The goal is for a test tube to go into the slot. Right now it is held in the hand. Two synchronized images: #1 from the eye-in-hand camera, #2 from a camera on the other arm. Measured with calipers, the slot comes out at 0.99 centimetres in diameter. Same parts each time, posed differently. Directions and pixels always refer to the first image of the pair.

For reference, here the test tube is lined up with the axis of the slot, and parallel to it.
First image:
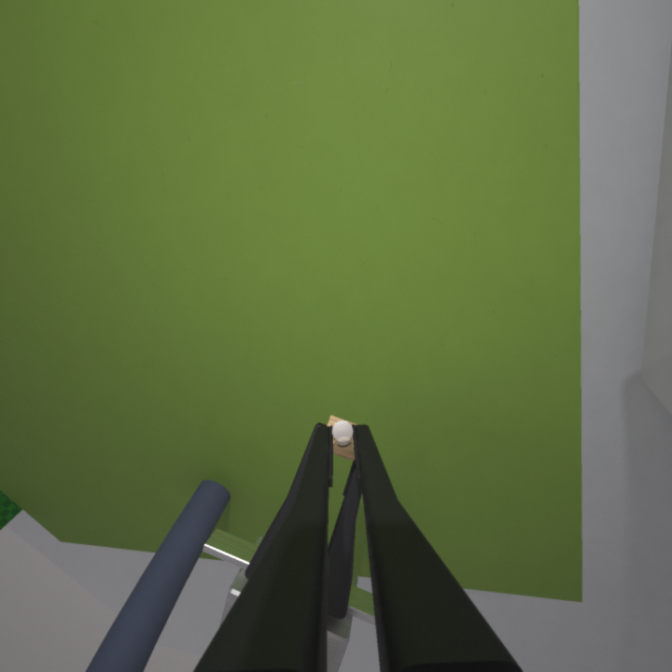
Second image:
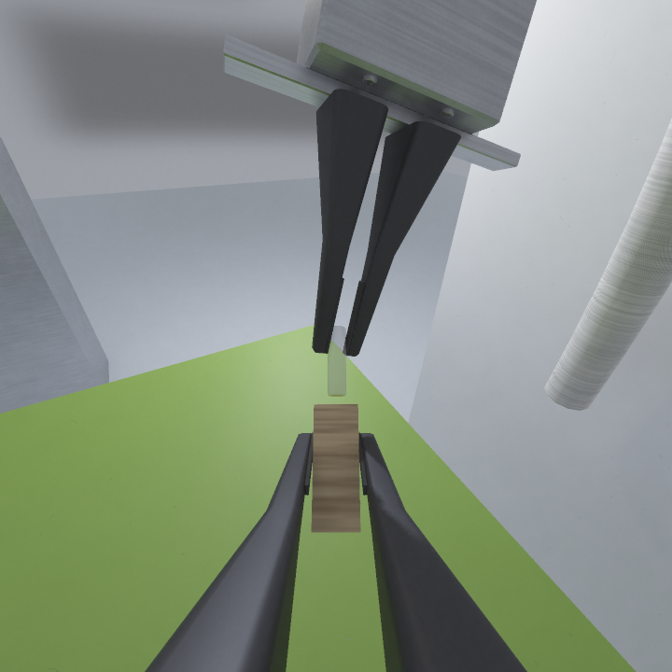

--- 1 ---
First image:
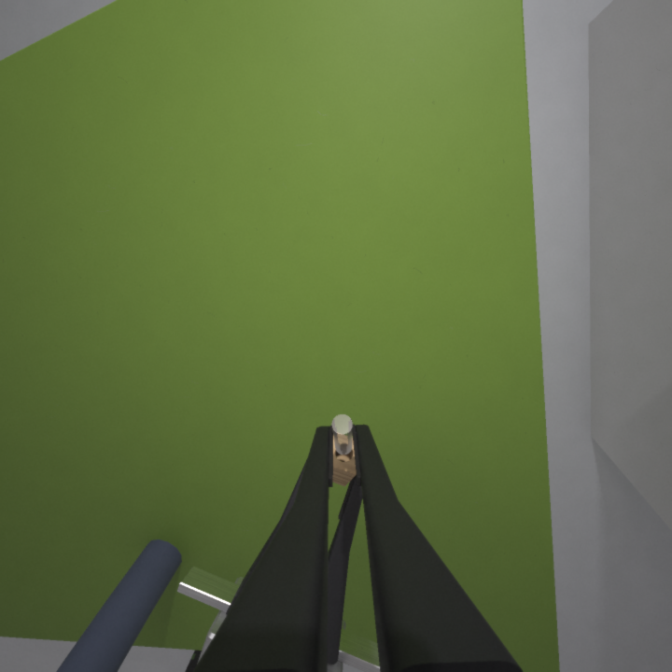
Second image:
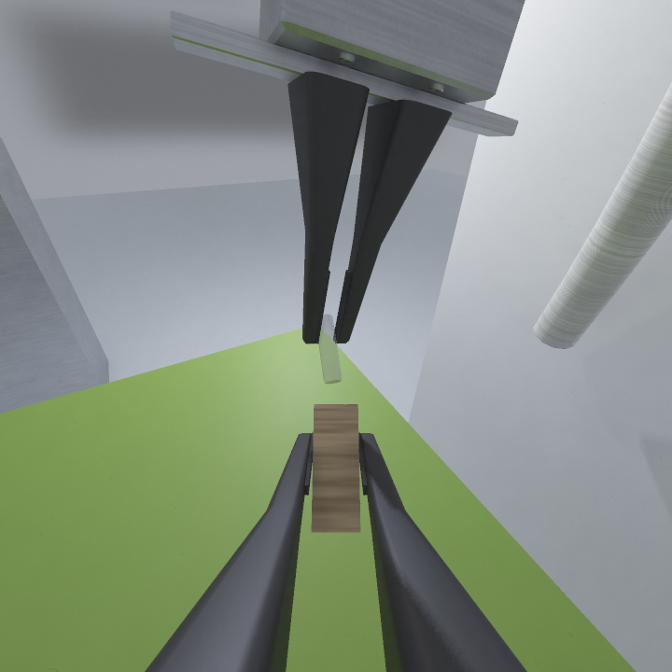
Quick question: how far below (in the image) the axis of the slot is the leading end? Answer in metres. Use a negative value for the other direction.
-0.0007
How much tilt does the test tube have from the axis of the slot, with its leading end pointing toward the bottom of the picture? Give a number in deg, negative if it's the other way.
3.5
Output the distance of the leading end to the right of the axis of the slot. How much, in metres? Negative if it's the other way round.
-0.0017

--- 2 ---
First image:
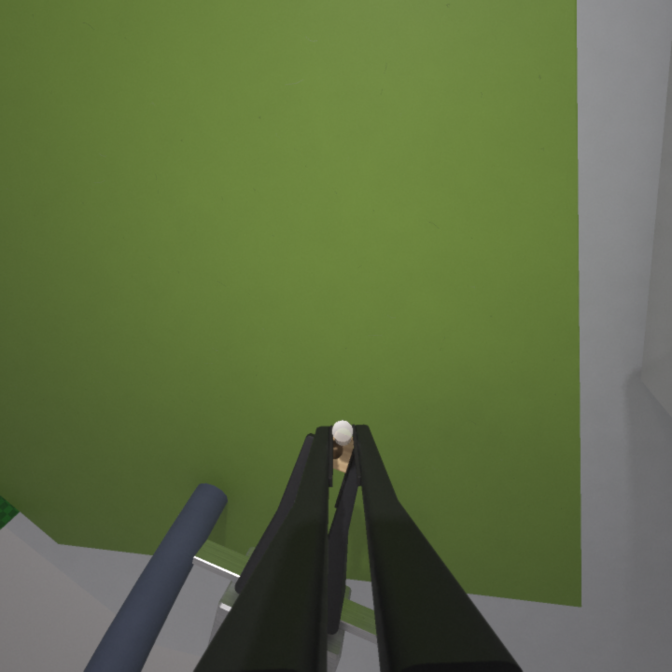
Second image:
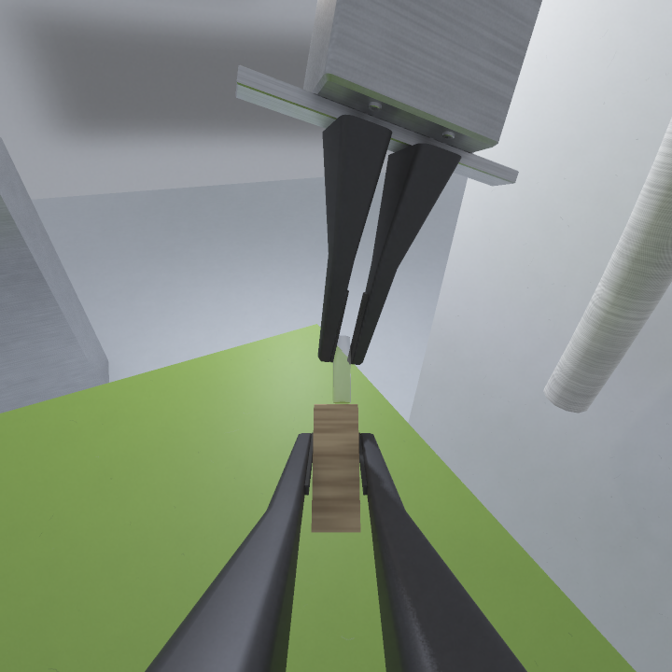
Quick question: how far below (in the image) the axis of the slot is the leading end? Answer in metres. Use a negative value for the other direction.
-0.0064
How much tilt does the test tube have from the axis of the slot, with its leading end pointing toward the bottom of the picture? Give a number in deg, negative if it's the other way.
0.0
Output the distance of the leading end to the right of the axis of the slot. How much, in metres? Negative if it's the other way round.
0.0049

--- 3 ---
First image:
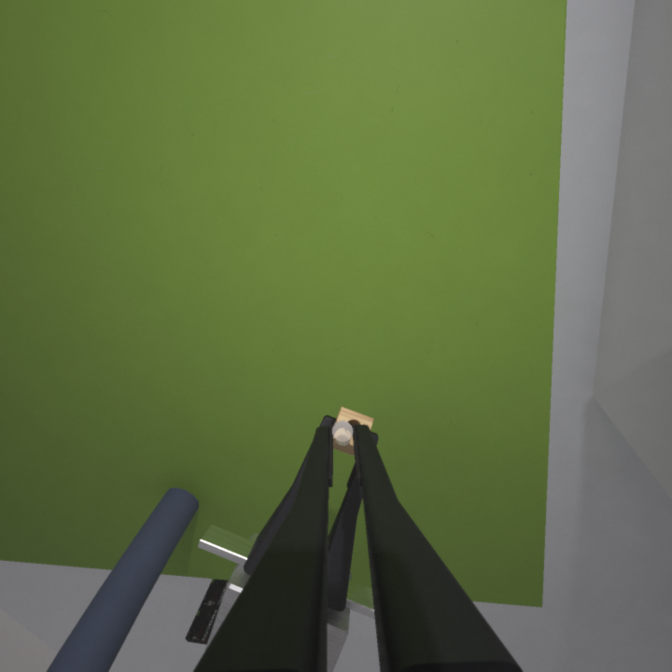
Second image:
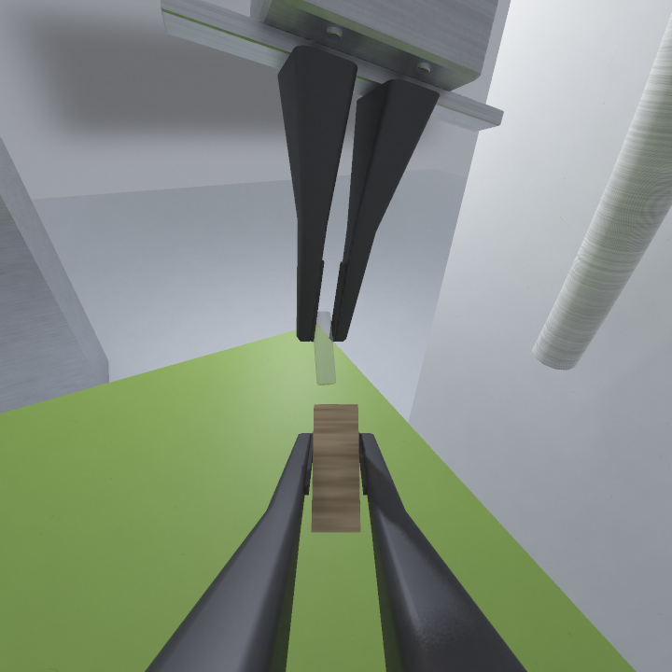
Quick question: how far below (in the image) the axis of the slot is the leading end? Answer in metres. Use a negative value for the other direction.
0.0058
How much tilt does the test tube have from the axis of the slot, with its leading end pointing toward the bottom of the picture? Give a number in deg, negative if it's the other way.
-2.2
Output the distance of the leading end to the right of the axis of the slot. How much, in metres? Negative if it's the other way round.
-0.0071

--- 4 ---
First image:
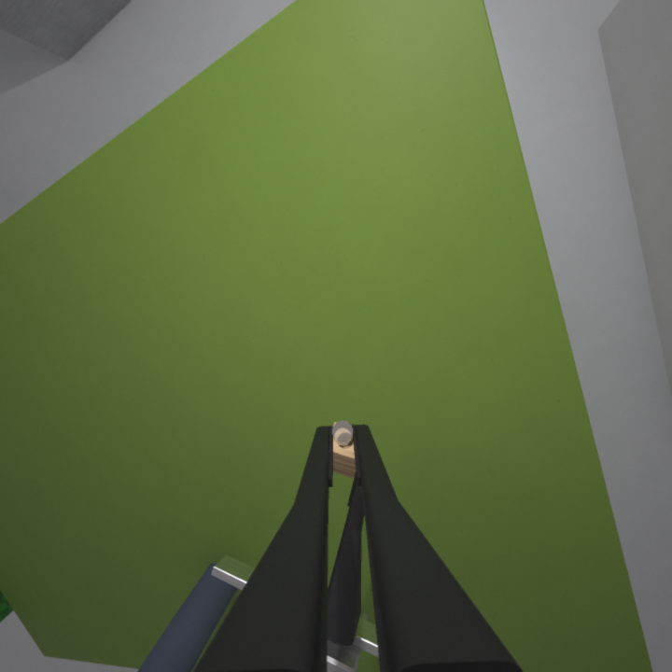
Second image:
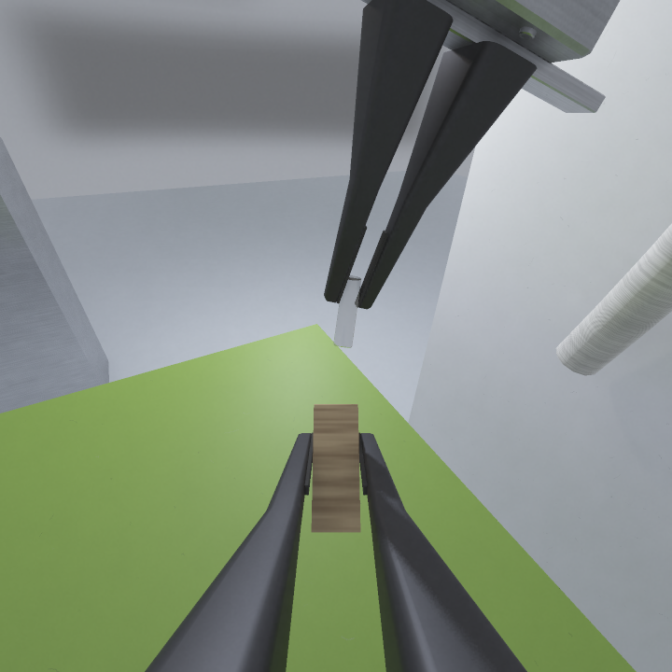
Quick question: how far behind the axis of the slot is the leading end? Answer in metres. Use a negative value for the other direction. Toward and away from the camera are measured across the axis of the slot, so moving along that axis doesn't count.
-0.0075
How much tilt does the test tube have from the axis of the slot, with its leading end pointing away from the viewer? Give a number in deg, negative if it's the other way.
15.8
